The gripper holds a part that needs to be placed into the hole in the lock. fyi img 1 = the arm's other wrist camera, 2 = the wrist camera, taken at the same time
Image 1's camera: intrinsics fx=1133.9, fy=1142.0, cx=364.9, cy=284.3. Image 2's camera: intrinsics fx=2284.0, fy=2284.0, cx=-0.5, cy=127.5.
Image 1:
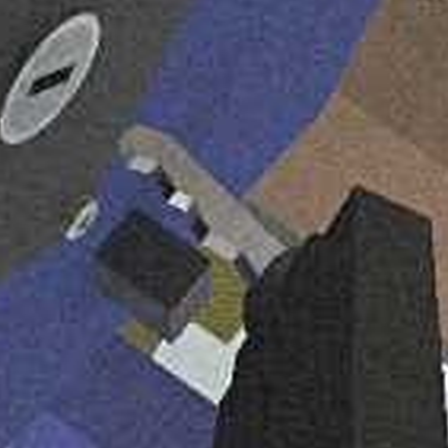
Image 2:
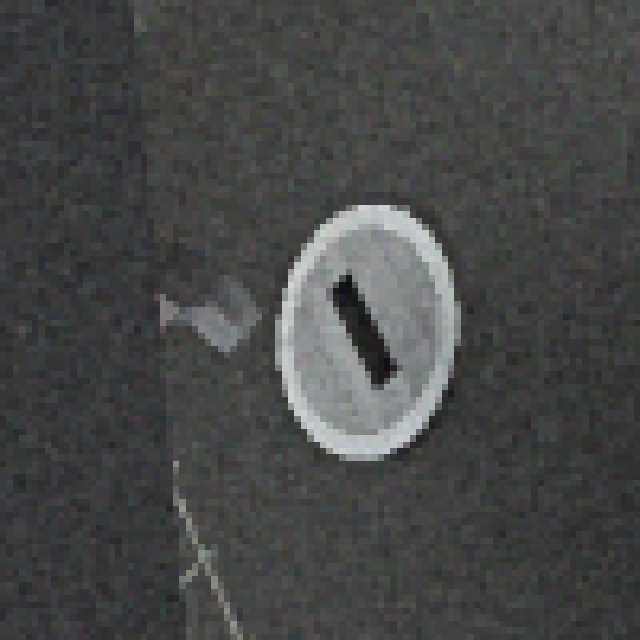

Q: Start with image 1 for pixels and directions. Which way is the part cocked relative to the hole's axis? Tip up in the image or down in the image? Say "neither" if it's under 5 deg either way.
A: up

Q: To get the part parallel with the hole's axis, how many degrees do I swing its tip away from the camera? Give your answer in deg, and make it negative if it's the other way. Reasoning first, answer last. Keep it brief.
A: If it were straight, the part would be seen about 74° from end-on
It's seen about 79° from end-on
Its rear end leans 79 - 74 = 5° away from the camera, so its tip points toward the camera
So: +5
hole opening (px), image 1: (51, 79)
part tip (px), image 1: (128, 133)
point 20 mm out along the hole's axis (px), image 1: (196, 182)
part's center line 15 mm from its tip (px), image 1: (224, 227)
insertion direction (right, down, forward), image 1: [-0.82, -0.57, 0.03]
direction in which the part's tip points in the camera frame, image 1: [-0.72, -0.70, -0.05]
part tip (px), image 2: (244, 314)
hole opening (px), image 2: (363, 330)
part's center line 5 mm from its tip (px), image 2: (193, 299)
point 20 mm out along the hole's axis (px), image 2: (130, 301)
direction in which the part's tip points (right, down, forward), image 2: [0.72, 0.25, 0.65]
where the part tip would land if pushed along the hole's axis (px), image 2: (362, 329)
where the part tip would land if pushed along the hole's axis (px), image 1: (52, 79)

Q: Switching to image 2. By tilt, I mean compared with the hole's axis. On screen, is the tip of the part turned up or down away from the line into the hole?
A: down
